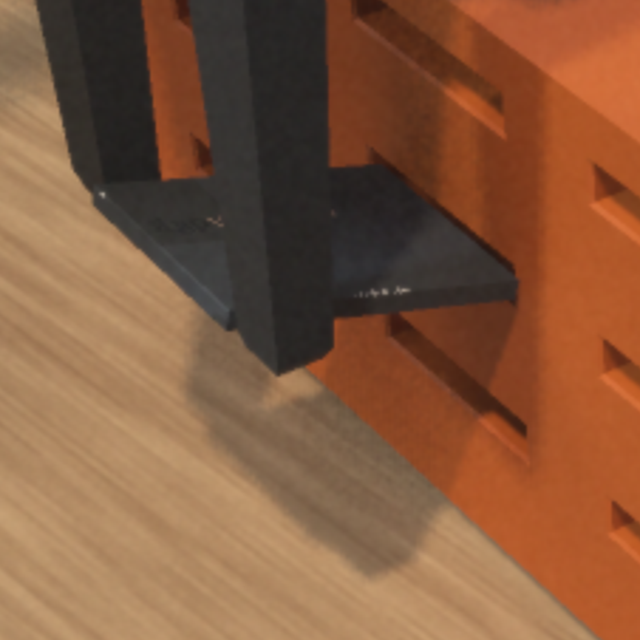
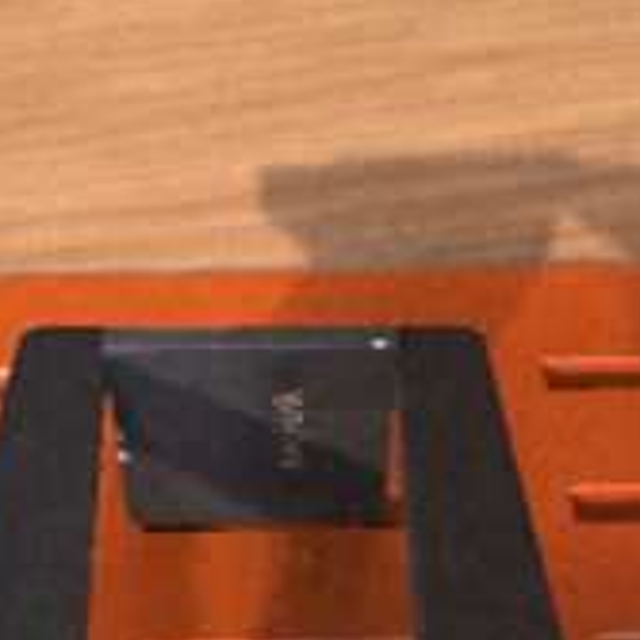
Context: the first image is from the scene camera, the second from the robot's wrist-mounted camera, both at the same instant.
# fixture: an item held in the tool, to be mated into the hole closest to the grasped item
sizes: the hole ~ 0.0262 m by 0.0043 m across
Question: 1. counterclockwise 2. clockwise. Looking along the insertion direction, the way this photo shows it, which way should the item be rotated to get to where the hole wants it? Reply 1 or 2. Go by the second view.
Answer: 1
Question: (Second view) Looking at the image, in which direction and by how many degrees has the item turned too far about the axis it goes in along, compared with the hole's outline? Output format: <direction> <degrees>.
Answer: clockwise 2
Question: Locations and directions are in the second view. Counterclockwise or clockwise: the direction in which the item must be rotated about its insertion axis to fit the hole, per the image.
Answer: counterclockwise
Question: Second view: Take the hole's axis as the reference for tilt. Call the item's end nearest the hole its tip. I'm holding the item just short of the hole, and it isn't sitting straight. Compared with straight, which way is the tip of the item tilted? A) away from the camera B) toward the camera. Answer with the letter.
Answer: A
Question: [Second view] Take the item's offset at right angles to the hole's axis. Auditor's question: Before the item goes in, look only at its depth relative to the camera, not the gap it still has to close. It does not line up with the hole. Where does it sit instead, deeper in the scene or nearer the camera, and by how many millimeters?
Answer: Nearer the camera, 1.1 mm
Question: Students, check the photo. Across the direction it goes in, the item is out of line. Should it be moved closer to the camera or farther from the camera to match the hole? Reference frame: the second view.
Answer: Farther
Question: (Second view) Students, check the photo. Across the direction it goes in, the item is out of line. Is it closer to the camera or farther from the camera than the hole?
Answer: Closer
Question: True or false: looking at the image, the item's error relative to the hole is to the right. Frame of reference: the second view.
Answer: False
